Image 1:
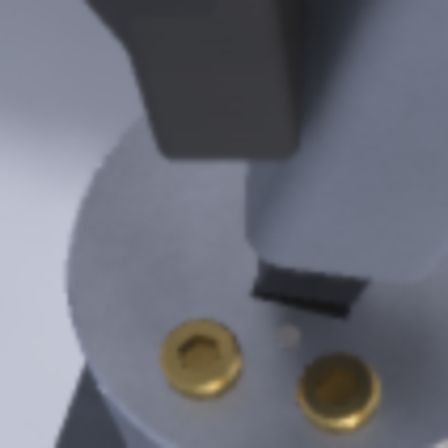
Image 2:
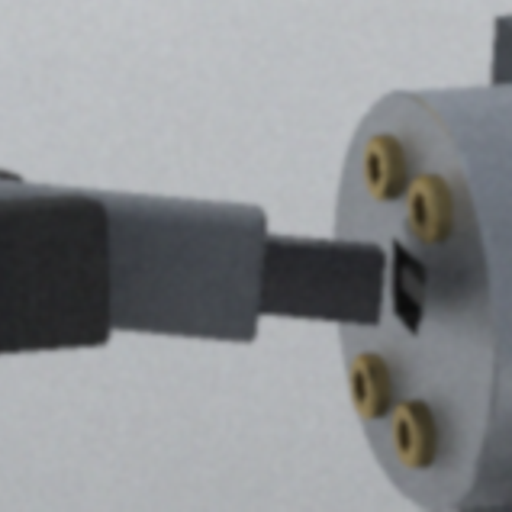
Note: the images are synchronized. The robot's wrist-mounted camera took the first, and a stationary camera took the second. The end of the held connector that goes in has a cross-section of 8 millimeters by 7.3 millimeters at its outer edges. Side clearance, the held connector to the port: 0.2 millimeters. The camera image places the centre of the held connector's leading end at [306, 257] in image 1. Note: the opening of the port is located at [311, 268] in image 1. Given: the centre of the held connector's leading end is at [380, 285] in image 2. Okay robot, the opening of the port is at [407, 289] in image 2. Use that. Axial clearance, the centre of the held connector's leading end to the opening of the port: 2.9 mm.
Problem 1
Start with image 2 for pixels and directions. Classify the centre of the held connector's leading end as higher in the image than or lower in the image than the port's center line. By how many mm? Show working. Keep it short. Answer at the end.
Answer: Tip at [380, 285], port at [407, 289]
Gap along the axis ≈ 2.9 mm
Pushed straight in, it lands at [407, 283]
Its miss has a component of 5.8 px toward the top of the picture
Scale that way ≈ 10.29 px/mm
Offset = 5.8 / 10.29 = 0.6 mm
Final answer: higher, 0.6 mm
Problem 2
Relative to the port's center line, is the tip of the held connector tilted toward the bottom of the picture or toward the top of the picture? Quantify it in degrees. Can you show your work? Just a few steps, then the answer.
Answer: Tip at [380, 285]
20 mm back along its center line: [178, 265]
If it were straight, that would be at [188, 301]
The difference has a component of 36.4 px toward the top of the picture
At about 10.41 px/mm, that's 36.4 / 10.41 = 3.5 mm
Its rear end leans asin(3.5 / 20) = 10° that way, so its tip points toward the bottom of the picture
Final answer: down, 10°
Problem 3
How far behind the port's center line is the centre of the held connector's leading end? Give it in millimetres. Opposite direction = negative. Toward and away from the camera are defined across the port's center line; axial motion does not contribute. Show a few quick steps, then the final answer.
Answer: Image 2: tip at [380, 285], port at [407, 289]
Image 1: tip at [306, 257], port at [311, 268]
Let g be the gap along the axis, d the offset away from image 2's camera, and s the offset downward in image 2
s ≈ -0.6 mm
In image 2 it looks 2.6 mm out along the axis: 0.92 g + 0.38 d = 2.6
In image 1 it looks -0.3 mm across the axis (right is positive): 1.0 d + 0.02 s = -0.3
Solving: g = 2.9 mm, d = -0.3 mm
Final answer: -0.3
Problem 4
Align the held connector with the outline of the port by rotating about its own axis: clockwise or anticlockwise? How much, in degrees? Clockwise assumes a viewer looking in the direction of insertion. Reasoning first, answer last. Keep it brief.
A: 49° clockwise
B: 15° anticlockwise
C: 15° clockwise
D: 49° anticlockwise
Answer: Across its tip, its midline runs from [377, 322] to [384, 248]
Matched to the port, that would run from [376, 320] to [384, 250]
So it's rolled about 15° anticlockwise
Final answer: C
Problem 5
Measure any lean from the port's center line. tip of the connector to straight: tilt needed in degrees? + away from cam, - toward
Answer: +17°
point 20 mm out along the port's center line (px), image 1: [287, 127]
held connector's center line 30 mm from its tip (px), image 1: [409, 85]
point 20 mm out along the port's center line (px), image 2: [216, 304]
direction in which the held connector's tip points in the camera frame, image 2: [1.00, 0.10, -0.01]
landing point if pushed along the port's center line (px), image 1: [309, 275]
